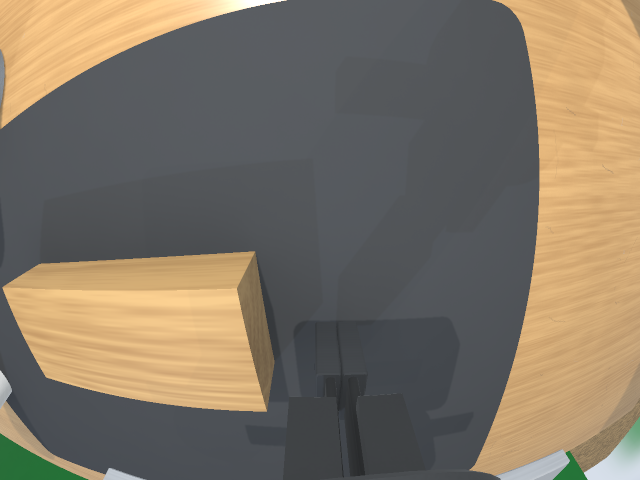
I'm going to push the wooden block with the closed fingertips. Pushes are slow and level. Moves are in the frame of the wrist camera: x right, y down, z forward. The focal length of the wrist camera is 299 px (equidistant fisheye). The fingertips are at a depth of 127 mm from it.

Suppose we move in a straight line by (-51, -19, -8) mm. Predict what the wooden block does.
It slides, and turns counterclockwise by about 5° (seen from above).
